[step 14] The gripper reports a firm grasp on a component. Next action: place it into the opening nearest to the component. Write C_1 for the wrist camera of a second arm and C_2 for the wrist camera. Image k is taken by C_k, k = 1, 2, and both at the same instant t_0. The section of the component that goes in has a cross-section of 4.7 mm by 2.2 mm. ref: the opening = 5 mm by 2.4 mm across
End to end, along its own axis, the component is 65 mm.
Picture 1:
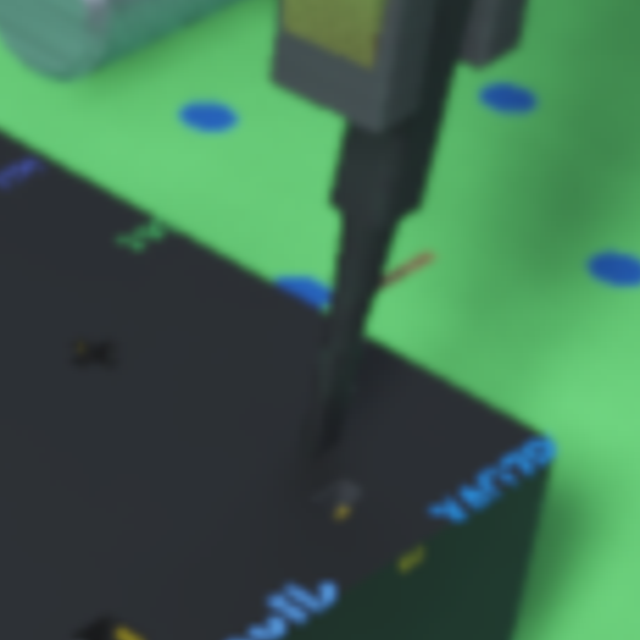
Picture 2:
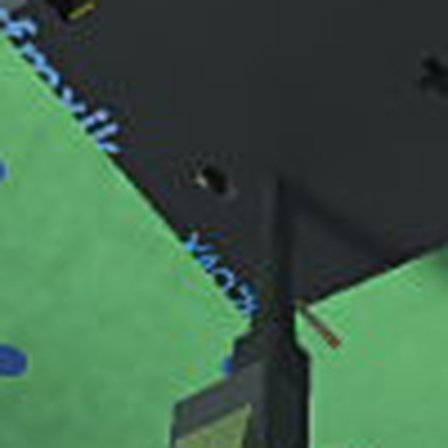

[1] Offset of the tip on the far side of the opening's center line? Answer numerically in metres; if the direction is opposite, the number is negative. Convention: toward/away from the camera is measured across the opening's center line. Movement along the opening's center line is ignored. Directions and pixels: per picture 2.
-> 0.0001
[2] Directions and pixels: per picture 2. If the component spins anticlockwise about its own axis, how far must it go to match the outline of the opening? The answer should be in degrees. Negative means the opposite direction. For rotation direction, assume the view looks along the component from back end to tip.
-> -3
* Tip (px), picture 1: (318, 446)
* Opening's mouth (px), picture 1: (337, 498)
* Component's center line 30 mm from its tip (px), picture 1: (382, 170)
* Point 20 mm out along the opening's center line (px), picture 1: (367, 315)
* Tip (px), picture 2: (281, 189)
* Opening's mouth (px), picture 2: (219, 182)
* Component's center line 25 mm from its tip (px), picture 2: (272, 340)
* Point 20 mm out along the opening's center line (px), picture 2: (209, 293)
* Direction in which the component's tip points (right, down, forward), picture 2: [0.02, -0.71, 0.70]
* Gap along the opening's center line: 0.0003 m
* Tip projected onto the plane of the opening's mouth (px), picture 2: (281, 187)
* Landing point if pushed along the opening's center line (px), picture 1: (317, 448)
